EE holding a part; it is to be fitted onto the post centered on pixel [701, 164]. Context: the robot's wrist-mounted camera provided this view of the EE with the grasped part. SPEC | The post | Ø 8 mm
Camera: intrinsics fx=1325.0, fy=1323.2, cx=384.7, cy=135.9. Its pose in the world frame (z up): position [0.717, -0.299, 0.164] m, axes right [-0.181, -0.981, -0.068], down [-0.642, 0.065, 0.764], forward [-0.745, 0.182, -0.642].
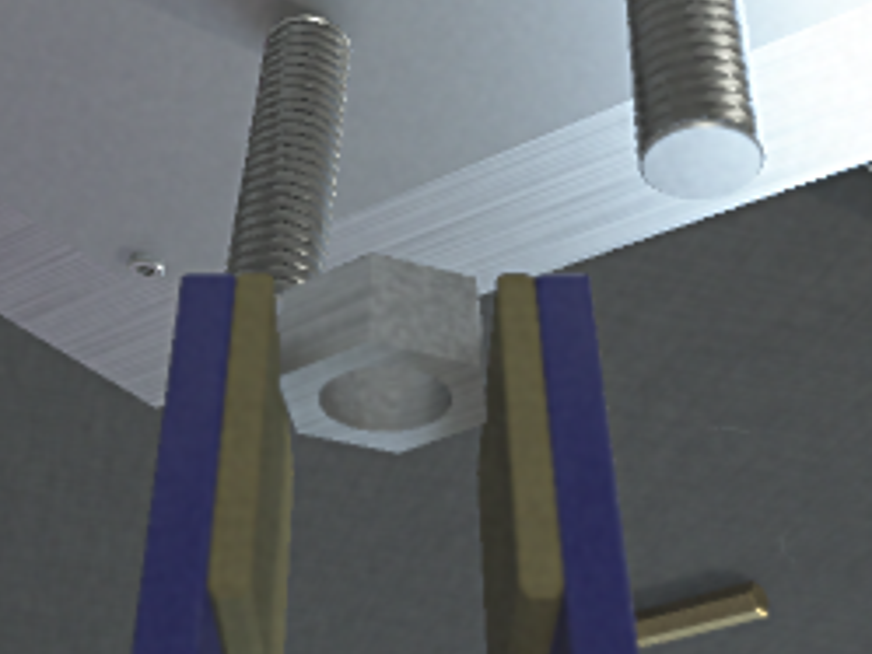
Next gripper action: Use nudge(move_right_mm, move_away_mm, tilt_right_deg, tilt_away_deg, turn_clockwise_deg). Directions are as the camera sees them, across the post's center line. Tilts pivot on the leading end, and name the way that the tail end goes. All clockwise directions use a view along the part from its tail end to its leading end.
nudge(20.5, -10.1, -4, 0, 0)

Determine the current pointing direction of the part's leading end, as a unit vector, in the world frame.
[0.01, 0.06, -1.00]

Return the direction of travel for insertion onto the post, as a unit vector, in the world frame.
[0.00, 0.00, -1.00]

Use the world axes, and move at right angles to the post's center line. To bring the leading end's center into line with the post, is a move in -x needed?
No

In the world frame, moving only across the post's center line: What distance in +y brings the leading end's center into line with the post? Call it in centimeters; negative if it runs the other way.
-2.1
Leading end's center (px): [385, 311]
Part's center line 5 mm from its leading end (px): [385, 375]
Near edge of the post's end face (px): [707, 124]
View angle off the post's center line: 51 degrees
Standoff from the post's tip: 0.4 cm
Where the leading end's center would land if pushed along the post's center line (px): [389, 256]
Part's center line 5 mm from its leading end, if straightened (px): [380, 375]
